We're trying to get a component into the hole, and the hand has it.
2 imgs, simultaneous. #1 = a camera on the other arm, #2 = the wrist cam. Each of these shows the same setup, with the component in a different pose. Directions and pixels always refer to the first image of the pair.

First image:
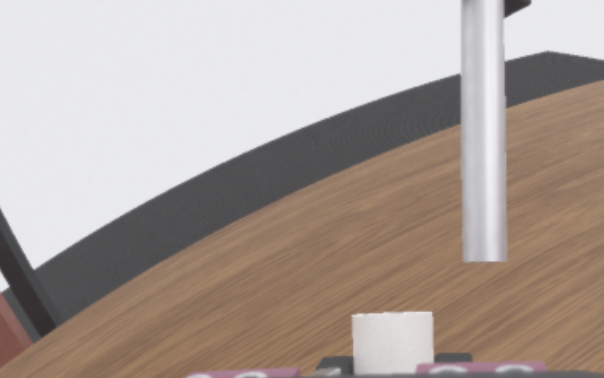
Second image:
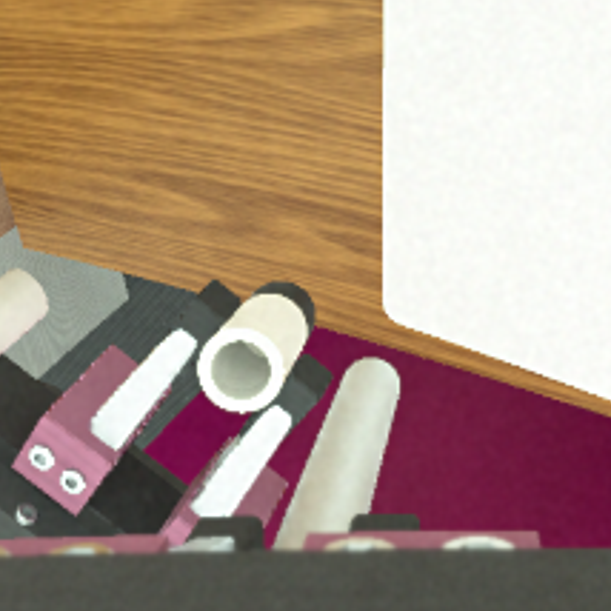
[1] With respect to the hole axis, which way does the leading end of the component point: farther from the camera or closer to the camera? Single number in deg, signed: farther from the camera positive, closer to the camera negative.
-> 3
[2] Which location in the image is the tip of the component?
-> (484, 261)
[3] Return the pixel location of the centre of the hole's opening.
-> (392, 313)
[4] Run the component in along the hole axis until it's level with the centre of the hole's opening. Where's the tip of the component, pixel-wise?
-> (485, 309)

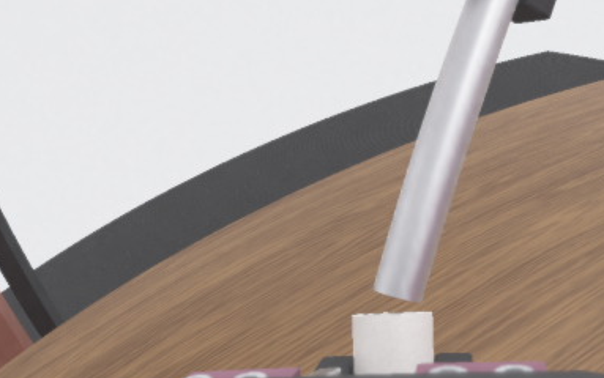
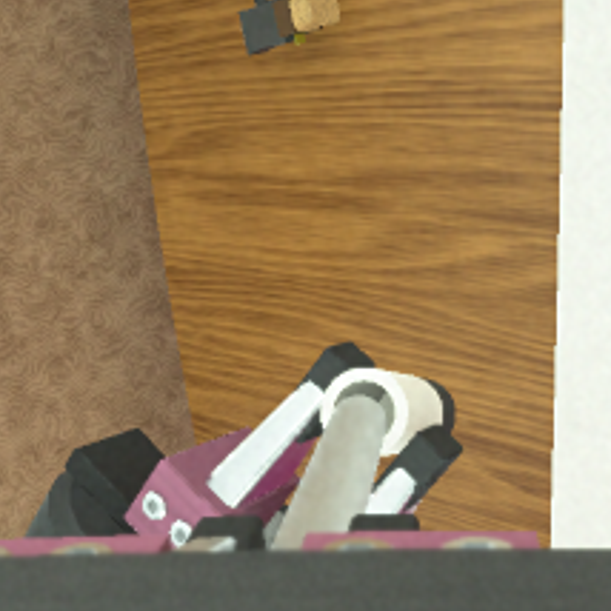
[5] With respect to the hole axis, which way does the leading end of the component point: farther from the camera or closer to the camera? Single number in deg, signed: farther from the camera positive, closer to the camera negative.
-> 6
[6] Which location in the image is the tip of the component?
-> (397, 295)
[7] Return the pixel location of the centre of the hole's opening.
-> (392, 313)
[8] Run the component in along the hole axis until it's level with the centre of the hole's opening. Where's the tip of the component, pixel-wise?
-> (397, 313)

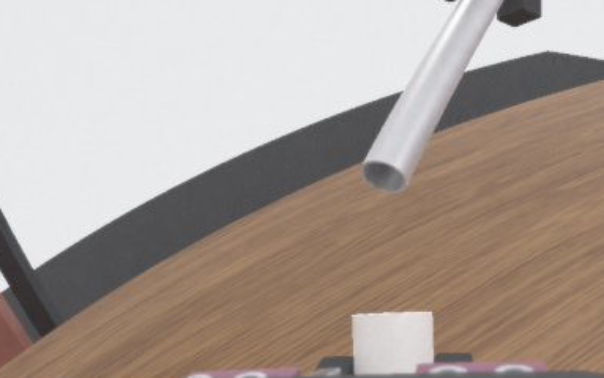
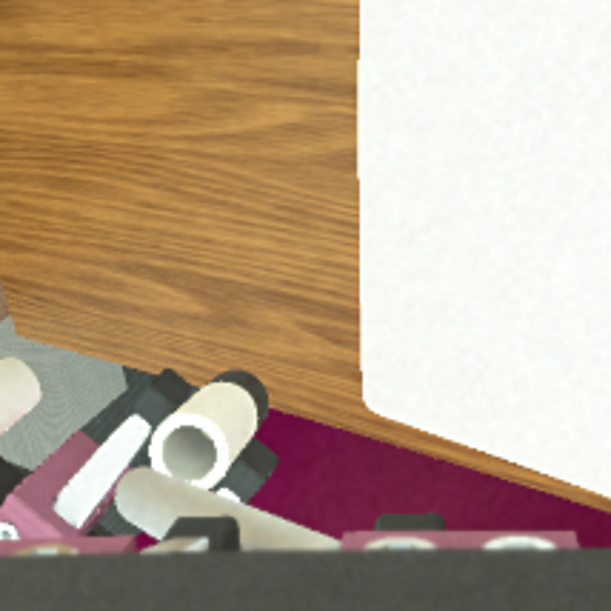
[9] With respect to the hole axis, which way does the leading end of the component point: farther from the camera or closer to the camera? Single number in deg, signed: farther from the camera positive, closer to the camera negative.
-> -25
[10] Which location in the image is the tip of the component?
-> (383, 177)
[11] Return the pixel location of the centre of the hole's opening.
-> (392, 313)
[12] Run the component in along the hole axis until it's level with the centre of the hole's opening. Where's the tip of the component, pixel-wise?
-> (385, 313)

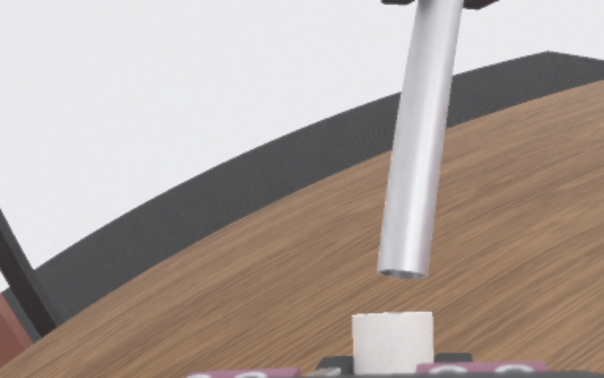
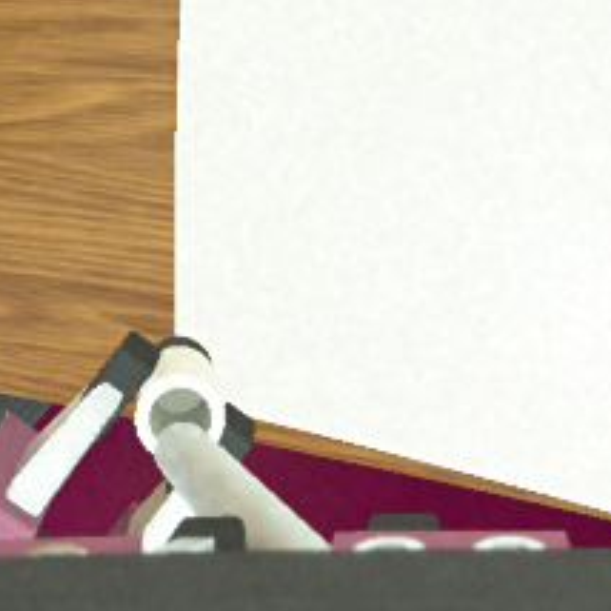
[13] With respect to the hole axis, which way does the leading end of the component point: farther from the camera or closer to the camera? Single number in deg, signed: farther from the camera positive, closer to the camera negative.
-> -7
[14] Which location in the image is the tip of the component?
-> (402, 274)
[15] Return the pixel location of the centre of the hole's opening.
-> (392, 313)
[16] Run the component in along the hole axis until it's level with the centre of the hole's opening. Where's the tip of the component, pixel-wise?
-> (403, 313)
